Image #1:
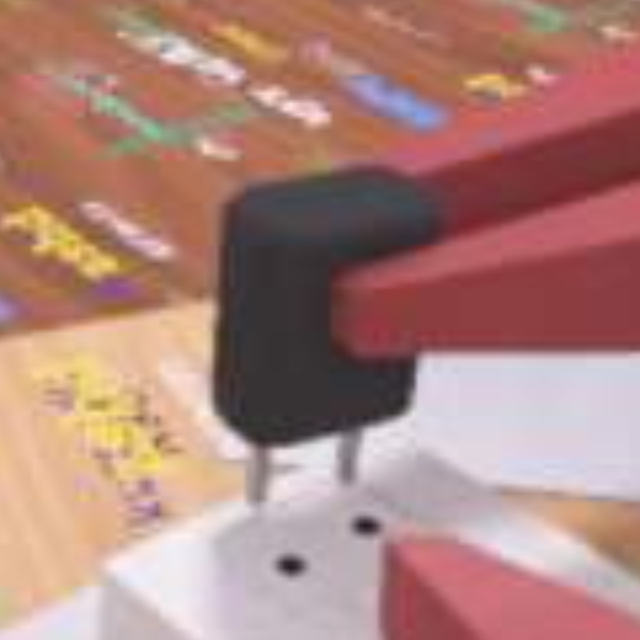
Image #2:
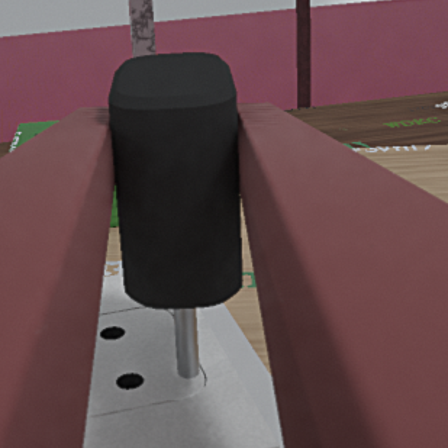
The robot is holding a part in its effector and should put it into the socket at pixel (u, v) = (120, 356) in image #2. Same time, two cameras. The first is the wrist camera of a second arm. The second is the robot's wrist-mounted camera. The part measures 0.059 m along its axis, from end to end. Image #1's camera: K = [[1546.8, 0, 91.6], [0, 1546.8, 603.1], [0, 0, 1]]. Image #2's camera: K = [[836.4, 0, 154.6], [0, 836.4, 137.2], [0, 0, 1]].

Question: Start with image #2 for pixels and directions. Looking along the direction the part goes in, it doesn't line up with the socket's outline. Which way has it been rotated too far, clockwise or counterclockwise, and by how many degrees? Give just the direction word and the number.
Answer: clockwise 14

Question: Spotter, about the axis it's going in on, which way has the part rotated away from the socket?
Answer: Clockwise

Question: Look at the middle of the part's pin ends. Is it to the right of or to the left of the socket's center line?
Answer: right

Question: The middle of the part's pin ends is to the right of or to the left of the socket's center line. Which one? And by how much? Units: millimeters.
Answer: 14.1 mm right

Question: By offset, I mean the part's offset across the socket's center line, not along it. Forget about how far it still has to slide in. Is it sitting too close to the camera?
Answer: Yes
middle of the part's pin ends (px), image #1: [300, 490]
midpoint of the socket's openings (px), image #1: [329, 545]
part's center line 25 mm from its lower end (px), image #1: [313, 376]
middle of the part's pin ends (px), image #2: [187, 347]
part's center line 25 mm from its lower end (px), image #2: [181, 237]
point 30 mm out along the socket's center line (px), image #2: [108, 225]
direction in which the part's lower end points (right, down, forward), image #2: [0.06, 0.95, 0.31]
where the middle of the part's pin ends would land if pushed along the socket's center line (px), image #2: [188, 357]
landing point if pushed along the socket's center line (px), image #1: [299, 500]
